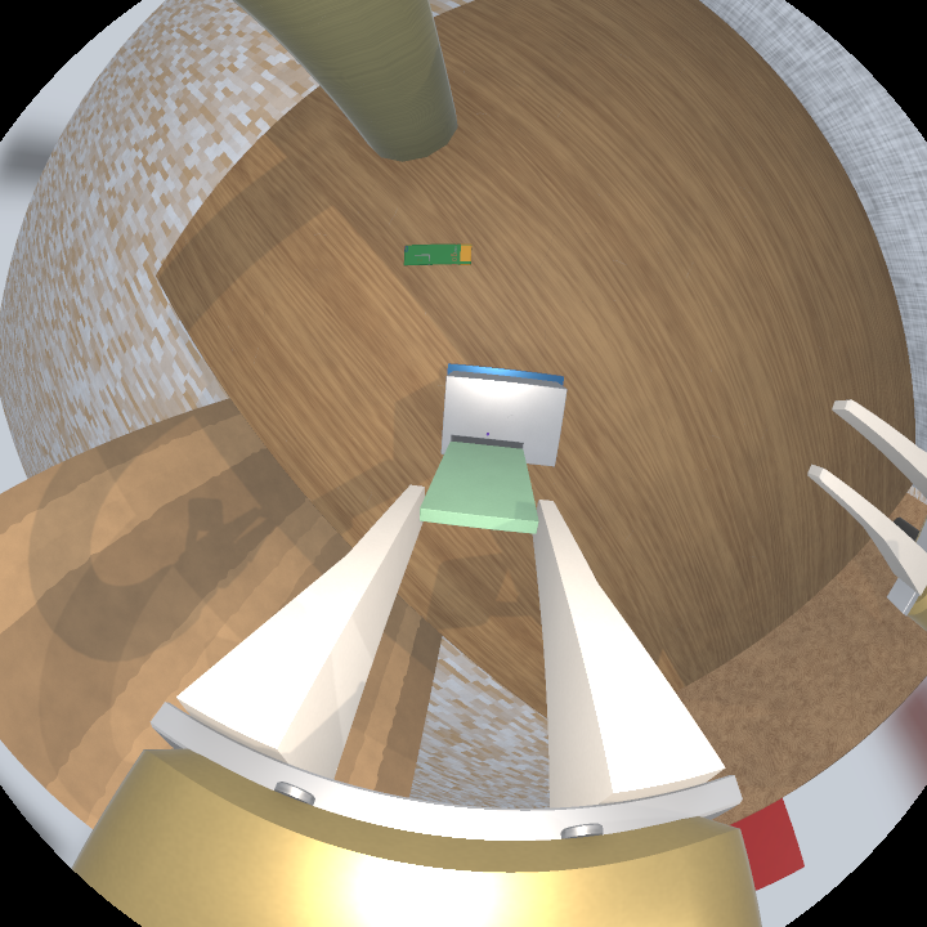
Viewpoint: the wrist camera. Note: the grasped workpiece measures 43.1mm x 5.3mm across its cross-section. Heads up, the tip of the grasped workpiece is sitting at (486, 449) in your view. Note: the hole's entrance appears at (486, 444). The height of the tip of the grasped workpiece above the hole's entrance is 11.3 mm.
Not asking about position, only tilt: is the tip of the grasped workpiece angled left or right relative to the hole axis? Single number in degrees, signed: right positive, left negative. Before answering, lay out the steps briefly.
Tip at (486, 449)
50 mm back along its center line: (482, 482)
If it were straight, that would be at (482, 482)
The difference has a component of 0.2 px right
At about 2.2 px/mm, that's 0.2 / 2.2 = 0.1 mm
Its tail end leans asin(0.1 / 50) = 0° that way
Final answer: 0
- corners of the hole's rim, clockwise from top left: (451, 435), (523, 443), (521, 453), (450, 445)
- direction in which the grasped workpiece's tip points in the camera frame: [0.09, -0.34, 0.94]
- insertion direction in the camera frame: [0.09, -0.34, 0.94]
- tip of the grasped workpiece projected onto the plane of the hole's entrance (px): (486, 443)
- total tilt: 0°
